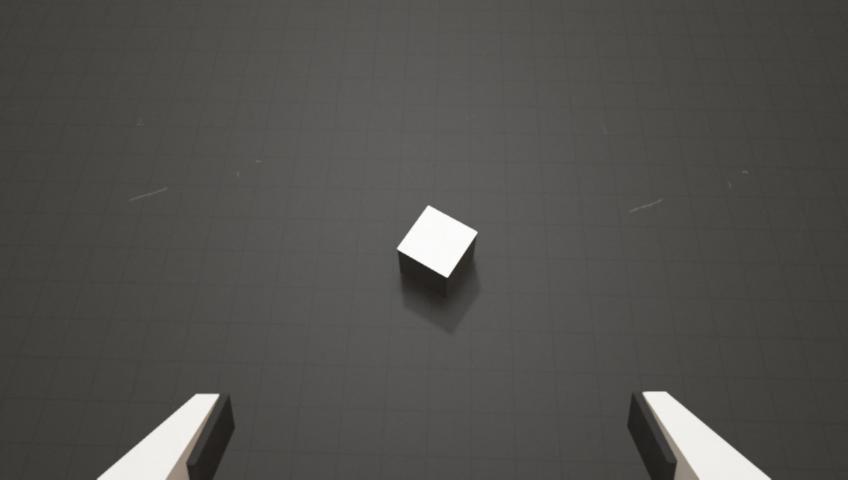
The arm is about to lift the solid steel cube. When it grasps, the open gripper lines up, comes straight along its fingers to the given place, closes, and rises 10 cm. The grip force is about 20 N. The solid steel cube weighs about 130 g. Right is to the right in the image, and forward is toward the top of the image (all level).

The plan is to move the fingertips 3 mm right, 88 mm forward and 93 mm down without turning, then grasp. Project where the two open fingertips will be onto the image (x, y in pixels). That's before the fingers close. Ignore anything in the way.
(325, 258) and (548, 257)

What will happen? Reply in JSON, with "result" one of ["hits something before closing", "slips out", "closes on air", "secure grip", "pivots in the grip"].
{"result": "secure grip"}

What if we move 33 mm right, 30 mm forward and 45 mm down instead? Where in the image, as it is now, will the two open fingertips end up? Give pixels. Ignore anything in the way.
(376, 349) and (673, 347)

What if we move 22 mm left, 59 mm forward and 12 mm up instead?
(174, 196) and (532, 193)

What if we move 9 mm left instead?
(197, 410) and (593, 408)
